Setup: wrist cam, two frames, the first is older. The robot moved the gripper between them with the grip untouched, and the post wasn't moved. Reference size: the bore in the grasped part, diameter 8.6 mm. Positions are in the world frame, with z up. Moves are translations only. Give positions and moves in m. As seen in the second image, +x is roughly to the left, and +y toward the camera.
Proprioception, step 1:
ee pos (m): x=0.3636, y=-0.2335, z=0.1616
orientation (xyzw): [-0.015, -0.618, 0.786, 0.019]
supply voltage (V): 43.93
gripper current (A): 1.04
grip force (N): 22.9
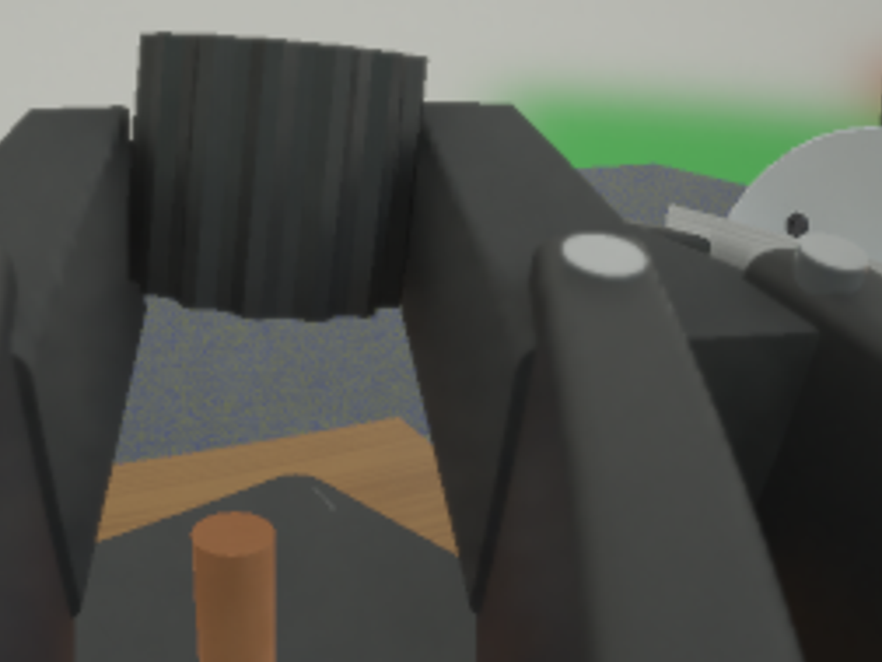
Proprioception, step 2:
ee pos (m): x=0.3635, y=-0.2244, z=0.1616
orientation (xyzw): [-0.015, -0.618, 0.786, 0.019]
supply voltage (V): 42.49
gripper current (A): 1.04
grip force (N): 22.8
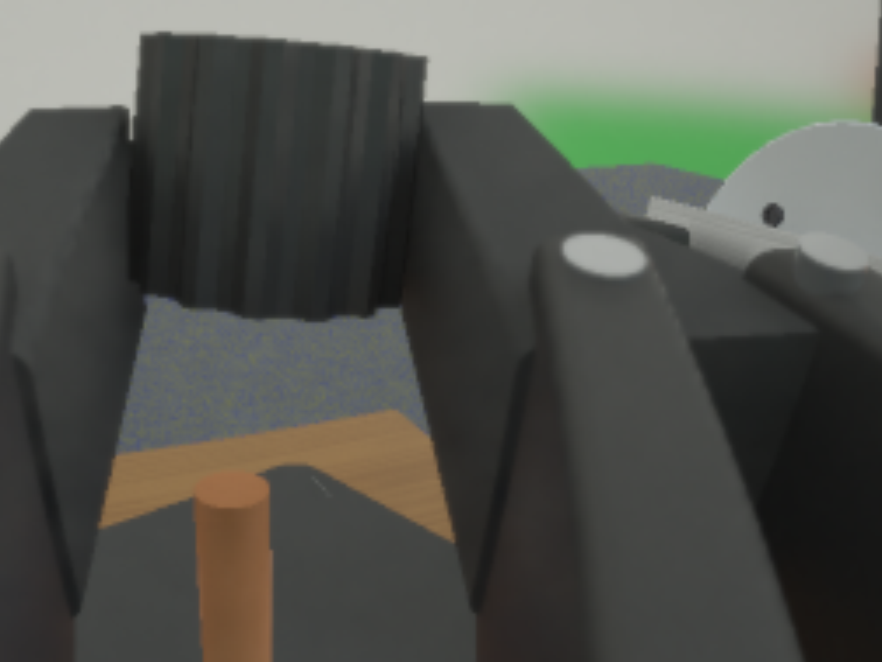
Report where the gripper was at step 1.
x=0.3636, y=-0.2335, z=0.1616
